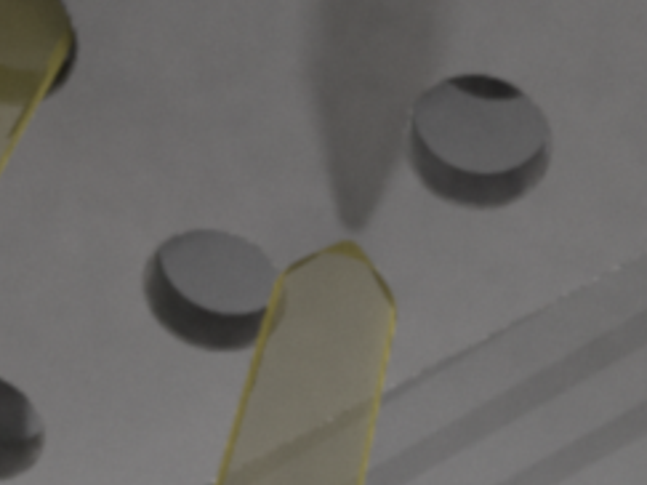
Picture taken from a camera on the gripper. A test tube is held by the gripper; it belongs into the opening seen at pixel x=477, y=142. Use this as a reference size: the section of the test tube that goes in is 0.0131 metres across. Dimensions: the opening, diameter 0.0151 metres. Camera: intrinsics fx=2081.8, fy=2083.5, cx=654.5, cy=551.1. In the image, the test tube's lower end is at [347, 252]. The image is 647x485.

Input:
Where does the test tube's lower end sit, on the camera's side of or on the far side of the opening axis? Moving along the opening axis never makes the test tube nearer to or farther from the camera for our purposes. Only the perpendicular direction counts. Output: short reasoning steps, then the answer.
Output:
Leading end at [347, 252], opening at [477, 142]
Gap along the axis ≈ 2.1 mm
Pushed straight in, it lands at [350, 243]
Its miss has a component of 126.4 px away from the camera
Scale that way ≈ 8.27 px/mm
Offset = 126.4 / 8.27 = 15.3 mm
=> far side
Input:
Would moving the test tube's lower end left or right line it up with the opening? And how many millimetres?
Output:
11.1 mm right
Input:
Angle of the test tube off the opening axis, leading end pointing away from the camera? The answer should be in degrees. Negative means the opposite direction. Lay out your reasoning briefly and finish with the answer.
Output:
Leading end at [347, 252]
30 mm back along its center line: [309, 406]
If it were straight, that would be at [309, 406]
The difference has a component of 0.0 px away from the camera
At about 8.5 px/mm, that's 0.0 / 8.5 = 0.0 mm
Its rear end leans asin(0.0 / 30) = 0° that way
=> 0
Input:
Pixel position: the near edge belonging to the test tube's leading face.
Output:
[350, 240]
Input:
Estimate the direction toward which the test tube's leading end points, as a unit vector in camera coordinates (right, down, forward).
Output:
[0.01, -0.61, 0.79]
